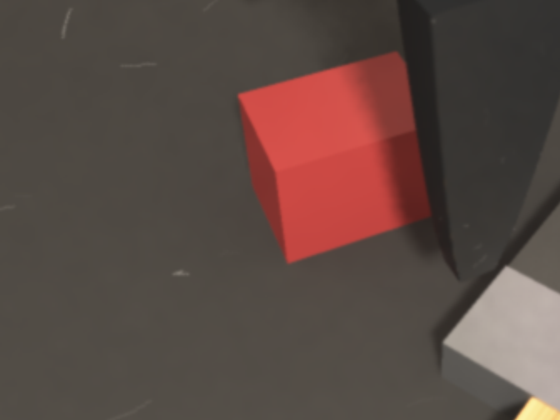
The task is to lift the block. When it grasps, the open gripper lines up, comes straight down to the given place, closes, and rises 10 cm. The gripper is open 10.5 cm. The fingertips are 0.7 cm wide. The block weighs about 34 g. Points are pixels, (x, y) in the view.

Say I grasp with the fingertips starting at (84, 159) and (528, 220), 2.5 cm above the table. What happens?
It slips out as the fingers close.
